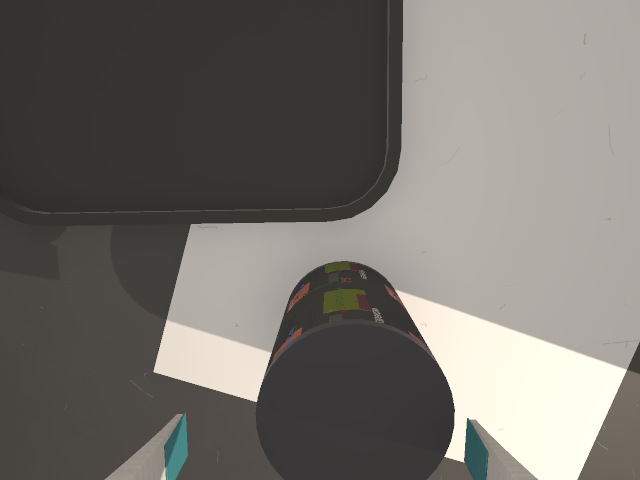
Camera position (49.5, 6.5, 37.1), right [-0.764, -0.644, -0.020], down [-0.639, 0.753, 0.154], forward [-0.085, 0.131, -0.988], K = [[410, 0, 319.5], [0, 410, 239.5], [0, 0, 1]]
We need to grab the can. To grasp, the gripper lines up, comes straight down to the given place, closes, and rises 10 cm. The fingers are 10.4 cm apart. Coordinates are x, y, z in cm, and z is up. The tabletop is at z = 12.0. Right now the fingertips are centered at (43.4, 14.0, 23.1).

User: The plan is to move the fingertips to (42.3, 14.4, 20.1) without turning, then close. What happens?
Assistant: It's held firmly, and lifts cleanly.

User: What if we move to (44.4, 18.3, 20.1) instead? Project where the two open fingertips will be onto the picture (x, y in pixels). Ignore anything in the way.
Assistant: (134, 445) and (361, 450)

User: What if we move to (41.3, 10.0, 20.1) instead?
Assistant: (301, 358) and (541, 362)

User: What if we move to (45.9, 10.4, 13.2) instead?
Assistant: (245, 265) and (420, 267)

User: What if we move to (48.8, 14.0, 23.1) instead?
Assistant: (69, 345) and (355, 349)

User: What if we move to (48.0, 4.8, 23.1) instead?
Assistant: (241, 163) and (552, 165)

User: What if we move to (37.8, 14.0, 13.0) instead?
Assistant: (311, 388) and (478, 391)

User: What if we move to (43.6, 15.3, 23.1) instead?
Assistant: (160, 455) and (435, 460)
